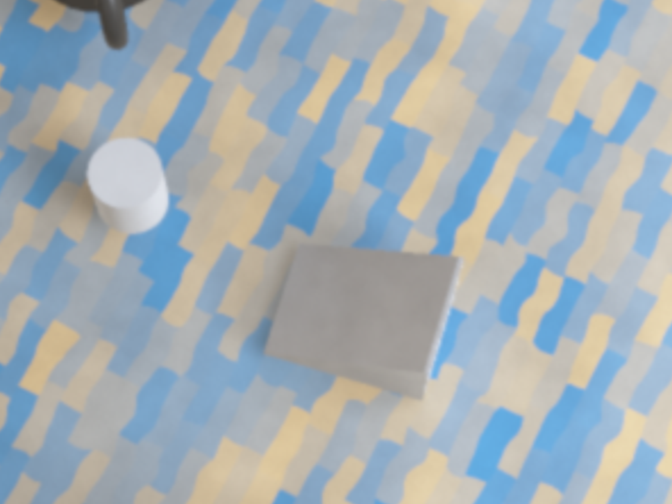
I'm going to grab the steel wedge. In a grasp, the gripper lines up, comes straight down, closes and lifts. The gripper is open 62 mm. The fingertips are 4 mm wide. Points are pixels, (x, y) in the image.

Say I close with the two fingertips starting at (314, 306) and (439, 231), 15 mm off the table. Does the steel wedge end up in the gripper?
No.
